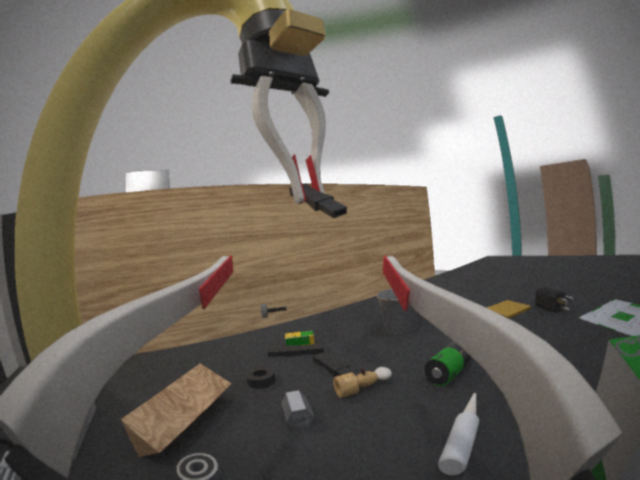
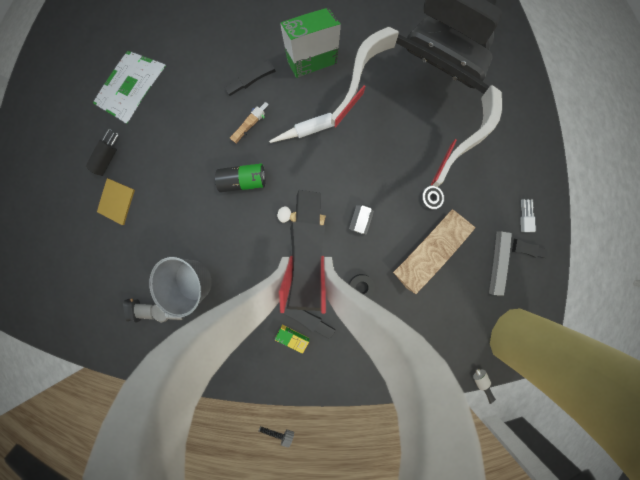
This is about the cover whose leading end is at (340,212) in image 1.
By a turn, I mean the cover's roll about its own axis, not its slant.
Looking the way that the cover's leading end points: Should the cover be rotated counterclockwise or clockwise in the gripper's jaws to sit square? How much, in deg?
Counterclockwise, 15 degrees
